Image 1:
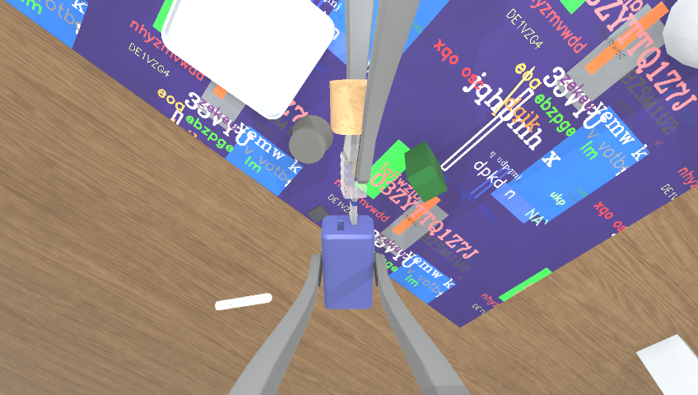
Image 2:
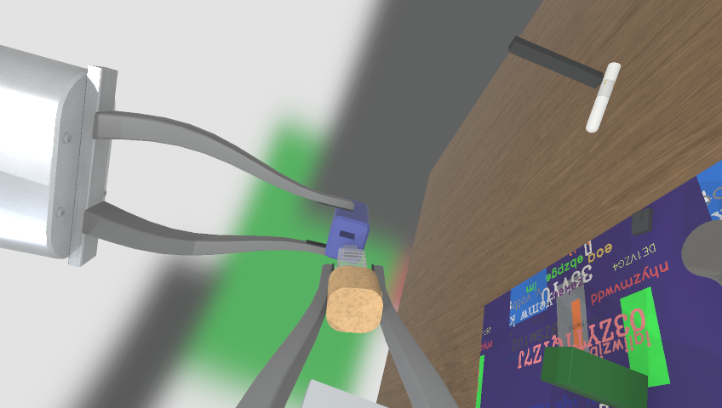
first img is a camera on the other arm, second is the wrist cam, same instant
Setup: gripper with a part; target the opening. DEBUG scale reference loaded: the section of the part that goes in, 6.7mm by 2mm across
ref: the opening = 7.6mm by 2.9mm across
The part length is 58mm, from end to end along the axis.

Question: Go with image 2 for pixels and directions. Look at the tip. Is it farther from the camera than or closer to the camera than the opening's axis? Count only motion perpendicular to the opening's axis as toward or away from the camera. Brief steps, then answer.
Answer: Image 2: tip at [350, 246], opening at [347, 235]
Image 1: tip at [353, 221], opening at [340, 225]
Let g be the gap along the axis, d the offset away from image 2's camera, and s the offset to the right in image 2
s ≈ 1.7 mm
In image 2 it looks 5.7 mm out along the axis: 0.33 g + 0.94 d - 0.01 s = 5.7
In image 1 it looks 1.7 mm out along the axis: 0.85 g + 0.1 d + 0.52 s = 1.7
Solving: g = 0.3 mm, d = 6.0 mm
Answer: farther

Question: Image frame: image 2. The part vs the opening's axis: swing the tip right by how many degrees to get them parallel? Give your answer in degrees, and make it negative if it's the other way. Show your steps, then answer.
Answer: Tip at [350, 246]
50 mm back along its center line: [353, 298]
If it were straight, that would be at [347, 296]
The difference has a component of 6.3 px right
At about 2.74 px/mm, that's 6.3 / 2.74 = 2.3 mm
Its rear end leans asin(2.3 / 50) = 3° that way, so its tip points left
Answer: 3

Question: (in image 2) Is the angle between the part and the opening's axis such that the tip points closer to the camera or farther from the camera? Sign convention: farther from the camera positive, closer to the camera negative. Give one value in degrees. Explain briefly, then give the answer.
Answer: If it were straight, the part would be seen about 21° from end-on
It's seen about 22° from end-on
Its rear end leans 22 - 21 = 1° farther from the camera, so its tip points closer to the camera
Answer: -1

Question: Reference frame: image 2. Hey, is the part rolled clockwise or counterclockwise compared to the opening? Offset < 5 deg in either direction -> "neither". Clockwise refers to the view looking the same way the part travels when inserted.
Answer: counterclockwise
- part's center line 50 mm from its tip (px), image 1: [353, 105]
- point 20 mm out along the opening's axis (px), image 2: [346, 250]
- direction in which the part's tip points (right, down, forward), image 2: [-0.05, -0.27, 0.96]
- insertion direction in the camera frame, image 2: [-0.01, -0.25, 0.97]
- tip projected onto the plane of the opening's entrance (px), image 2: [350, 246]
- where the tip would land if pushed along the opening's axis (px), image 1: [353, 221]
